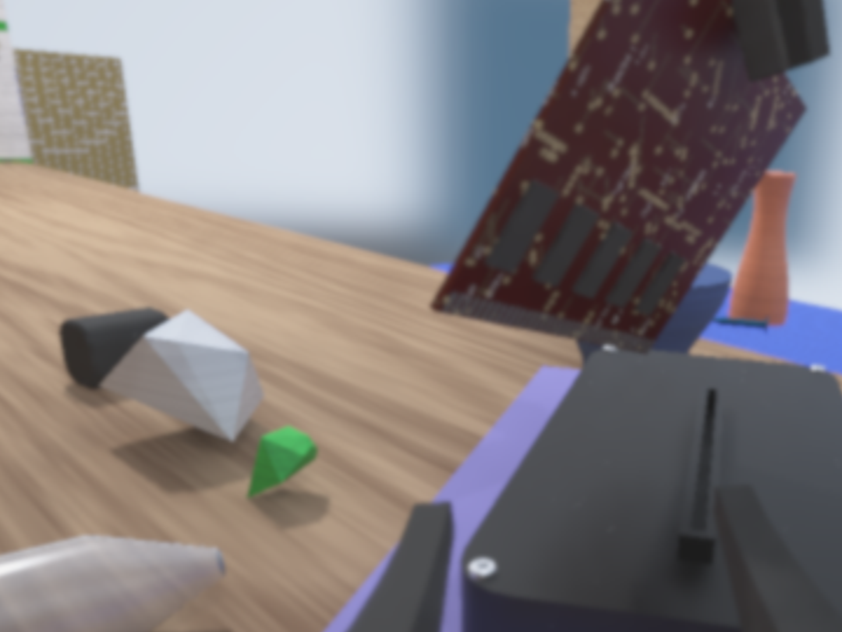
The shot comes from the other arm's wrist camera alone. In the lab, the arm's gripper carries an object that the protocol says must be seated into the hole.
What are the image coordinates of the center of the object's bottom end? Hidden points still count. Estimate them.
(562, 336)
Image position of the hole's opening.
(706, 444)
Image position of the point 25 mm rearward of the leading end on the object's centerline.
(629, 227)
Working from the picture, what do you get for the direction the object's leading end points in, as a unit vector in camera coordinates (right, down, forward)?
[-0.53, 0.81, 0.24]
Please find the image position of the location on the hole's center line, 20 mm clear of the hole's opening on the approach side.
(716, 358)
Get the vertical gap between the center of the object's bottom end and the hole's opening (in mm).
25.9
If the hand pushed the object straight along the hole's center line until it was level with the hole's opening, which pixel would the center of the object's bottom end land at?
(557, 455)
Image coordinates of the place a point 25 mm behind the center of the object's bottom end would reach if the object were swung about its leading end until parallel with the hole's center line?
(567, 207)
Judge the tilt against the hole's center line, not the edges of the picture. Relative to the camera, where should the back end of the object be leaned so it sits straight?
Toward the camera
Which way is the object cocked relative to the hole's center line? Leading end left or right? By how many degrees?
29° left
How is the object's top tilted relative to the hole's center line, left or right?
right
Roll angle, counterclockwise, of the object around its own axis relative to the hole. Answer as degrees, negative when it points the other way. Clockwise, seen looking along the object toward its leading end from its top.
-24
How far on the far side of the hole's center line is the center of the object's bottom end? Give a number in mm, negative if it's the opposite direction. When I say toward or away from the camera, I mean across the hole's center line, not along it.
-12.5
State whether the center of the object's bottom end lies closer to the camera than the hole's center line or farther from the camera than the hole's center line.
closer
